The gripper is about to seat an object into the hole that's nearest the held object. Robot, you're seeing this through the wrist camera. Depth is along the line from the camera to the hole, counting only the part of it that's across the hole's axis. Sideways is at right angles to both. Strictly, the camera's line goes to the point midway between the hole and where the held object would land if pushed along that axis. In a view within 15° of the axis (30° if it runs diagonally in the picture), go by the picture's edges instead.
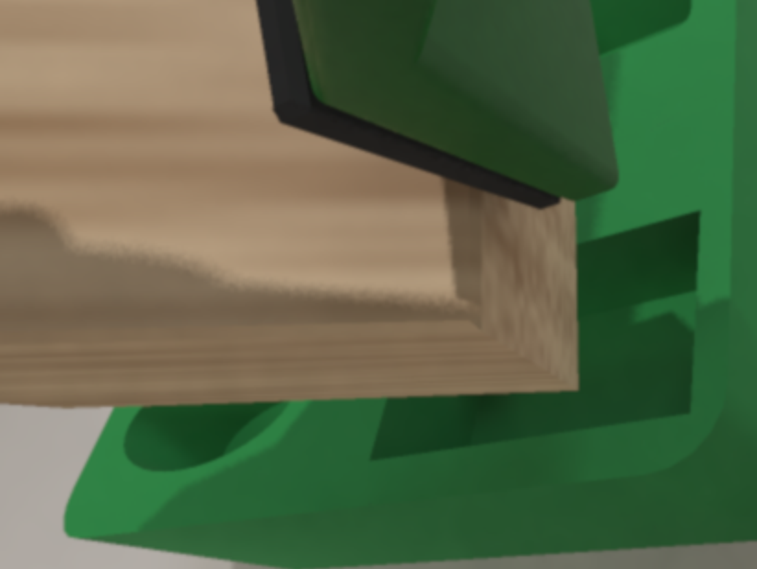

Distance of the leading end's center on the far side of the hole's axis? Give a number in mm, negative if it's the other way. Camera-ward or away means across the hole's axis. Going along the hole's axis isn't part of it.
2.5

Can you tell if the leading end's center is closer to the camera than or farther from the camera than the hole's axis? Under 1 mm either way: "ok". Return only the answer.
farther

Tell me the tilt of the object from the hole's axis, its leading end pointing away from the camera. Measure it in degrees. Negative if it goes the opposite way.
33

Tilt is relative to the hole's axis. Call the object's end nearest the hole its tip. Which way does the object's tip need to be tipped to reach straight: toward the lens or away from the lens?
Toward the lens, by 33°.
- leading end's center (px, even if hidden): [338, 267]
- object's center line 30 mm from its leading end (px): [120, 150]
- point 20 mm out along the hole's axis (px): [432, 271]
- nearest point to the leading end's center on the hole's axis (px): [378, 233]
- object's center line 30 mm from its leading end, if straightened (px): [8, 68]
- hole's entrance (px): [529, 339]

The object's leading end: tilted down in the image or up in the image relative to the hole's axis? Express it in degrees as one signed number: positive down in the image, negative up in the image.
-1

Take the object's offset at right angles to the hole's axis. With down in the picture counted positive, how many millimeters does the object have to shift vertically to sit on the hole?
-6.2 mm
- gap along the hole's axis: 28.5 mm
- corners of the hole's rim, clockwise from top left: [418, 287], [700, 209], [690, 413], [368, 461]
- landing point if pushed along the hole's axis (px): [499, 364]

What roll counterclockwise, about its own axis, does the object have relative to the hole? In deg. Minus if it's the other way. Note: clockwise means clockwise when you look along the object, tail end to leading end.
1
